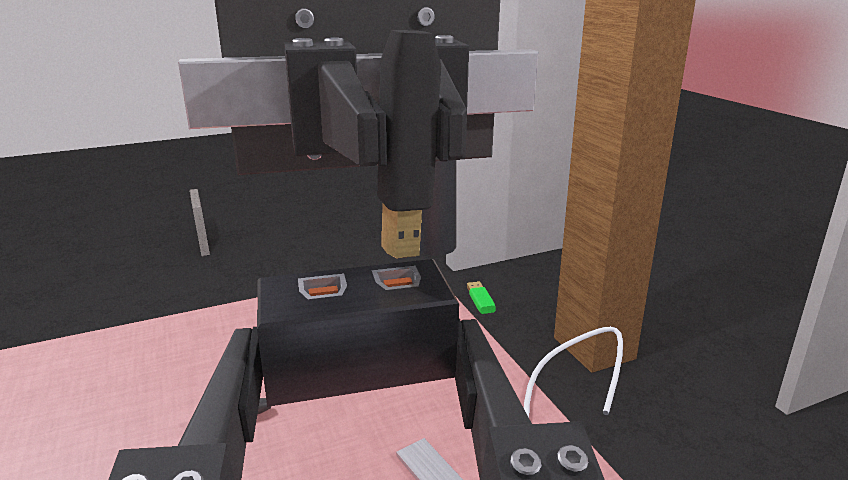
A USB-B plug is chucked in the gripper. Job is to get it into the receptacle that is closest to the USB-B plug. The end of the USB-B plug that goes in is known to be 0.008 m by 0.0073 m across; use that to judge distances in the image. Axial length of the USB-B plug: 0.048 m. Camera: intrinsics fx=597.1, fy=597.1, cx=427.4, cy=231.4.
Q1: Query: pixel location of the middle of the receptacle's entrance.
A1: (397, 277)
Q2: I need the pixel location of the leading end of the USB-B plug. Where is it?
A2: (402, 251)
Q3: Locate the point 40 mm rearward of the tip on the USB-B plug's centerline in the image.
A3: (409, 74)
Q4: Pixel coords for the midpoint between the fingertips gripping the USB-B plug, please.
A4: (414, 138)
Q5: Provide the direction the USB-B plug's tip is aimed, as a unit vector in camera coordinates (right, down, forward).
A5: [-0.05, 0.93, 0.38]
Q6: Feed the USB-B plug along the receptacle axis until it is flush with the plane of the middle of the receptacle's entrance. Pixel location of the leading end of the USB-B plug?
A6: (402, 272)
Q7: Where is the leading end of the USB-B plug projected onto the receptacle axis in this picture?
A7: (397, 256)
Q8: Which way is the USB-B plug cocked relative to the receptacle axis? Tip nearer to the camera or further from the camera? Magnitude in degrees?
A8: Nearer, 2 degrees
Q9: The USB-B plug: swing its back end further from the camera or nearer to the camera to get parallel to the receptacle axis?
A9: Nearer
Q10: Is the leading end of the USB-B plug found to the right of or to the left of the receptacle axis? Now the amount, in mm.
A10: Right, 1 mm
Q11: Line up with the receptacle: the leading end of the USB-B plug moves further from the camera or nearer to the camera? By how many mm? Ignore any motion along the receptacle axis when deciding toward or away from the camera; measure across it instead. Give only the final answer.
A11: Nearer, 3 mm
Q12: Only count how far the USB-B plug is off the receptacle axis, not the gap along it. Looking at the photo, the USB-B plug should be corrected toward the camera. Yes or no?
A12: Yes
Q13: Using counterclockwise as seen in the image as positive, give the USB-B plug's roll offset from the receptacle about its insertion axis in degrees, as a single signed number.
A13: 7
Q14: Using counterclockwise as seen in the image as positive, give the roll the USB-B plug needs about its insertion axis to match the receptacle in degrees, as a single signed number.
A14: -7
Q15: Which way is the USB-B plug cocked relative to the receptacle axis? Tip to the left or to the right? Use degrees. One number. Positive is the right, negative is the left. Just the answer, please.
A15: -3
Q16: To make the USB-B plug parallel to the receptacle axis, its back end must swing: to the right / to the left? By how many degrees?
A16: Left, 3 degrees
